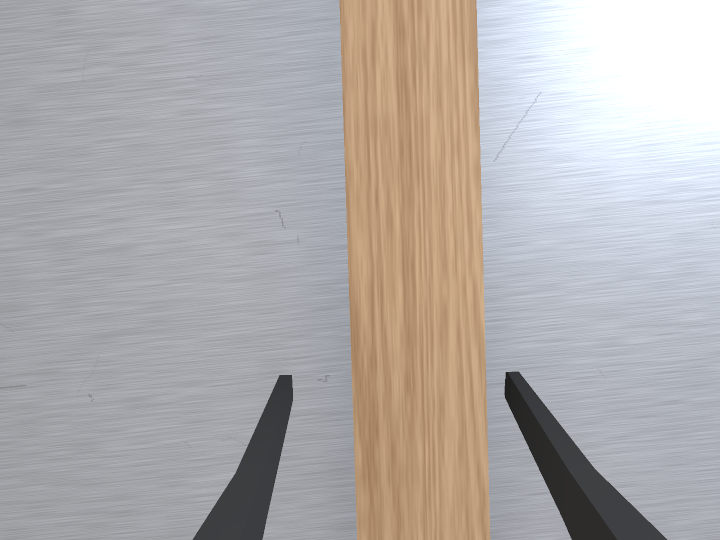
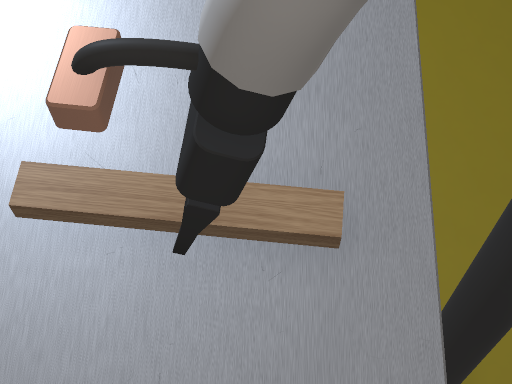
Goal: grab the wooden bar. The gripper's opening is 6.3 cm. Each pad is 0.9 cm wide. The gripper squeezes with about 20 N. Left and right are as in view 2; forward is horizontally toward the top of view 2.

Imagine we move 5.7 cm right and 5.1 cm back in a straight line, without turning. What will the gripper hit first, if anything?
The wooden bar
